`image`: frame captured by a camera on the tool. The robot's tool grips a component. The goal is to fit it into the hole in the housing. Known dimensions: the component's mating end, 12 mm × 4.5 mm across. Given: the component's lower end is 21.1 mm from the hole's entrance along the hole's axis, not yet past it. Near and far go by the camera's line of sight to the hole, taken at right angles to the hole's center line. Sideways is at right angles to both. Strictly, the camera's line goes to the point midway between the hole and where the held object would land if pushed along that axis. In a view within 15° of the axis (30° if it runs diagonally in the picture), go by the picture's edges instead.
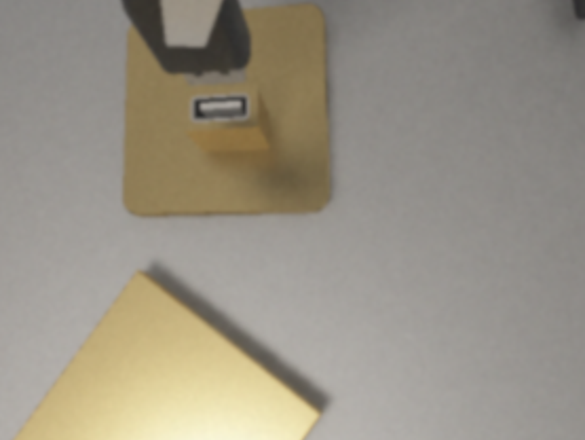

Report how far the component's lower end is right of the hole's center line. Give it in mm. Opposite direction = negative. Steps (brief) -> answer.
Tip at (217, 74), hole at (219, 107)
Gap along the axis ≈ 21.1 mm
Pushed straight in, it lands at (234, 103)
Its miss has a component of 14.6 px right
Scale that way ≈ 4.32 px/mm
Offset = 14.6 / 4.32 = 3.4 mm
=> +3.4

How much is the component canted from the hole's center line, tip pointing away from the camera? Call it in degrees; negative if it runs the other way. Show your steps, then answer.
Tip at (217, 74)
10 mm back along its center line: (207, 55)
If it were straight, that would be at (207, 57)
The difference has a component of 2.1 px farther from the camera
At about 4.73 px/mm, that's 2.1 / 4.73 = 0.4 mm
Its back end leans asin(0.4 / 10) = 2° that way, so its tip points closer to the camera
=> -2
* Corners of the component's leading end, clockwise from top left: (189, 65), (246, 62), (245, 82), (188, 86)
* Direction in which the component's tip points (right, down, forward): [0.26, 0.26, 0.93]
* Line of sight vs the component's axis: 24 degrees
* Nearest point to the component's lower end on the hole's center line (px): (201, 79)
